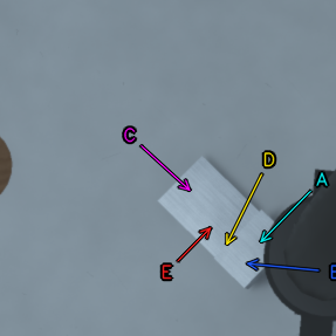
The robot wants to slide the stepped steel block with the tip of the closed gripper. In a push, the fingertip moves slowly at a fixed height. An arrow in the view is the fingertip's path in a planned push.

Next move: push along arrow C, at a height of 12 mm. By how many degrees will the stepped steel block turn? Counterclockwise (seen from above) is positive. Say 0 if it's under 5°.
0
